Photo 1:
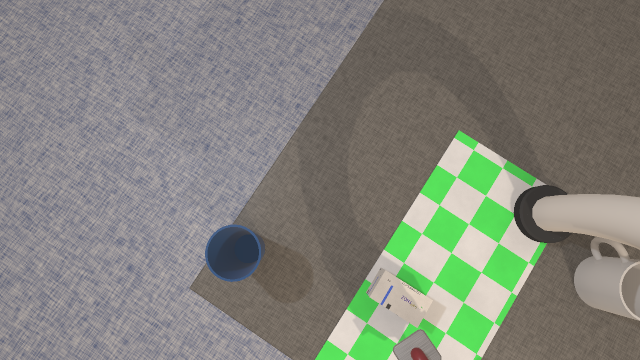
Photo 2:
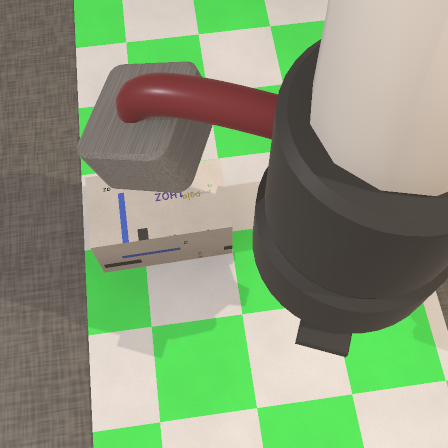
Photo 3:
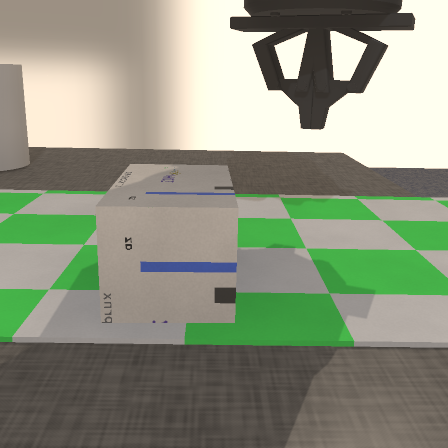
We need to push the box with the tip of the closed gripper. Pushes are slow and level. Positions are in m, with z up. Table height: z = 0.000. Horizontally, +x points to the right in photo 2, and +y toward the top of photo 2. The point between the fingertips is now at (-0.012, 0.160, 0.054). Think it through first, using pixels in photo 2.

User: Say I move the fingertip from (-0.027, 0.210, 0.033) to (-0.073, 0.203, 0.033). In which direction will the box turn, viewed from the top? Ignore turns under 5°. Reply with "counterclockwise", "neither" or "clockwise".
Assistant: Center of mass: (161, 216)
Path: (286, 216) to (206, 228)
Looking along the push, its line passes 0.018 m left of the center of mass.
Pushing on the left turns it clockwise.
Answer: clockwise
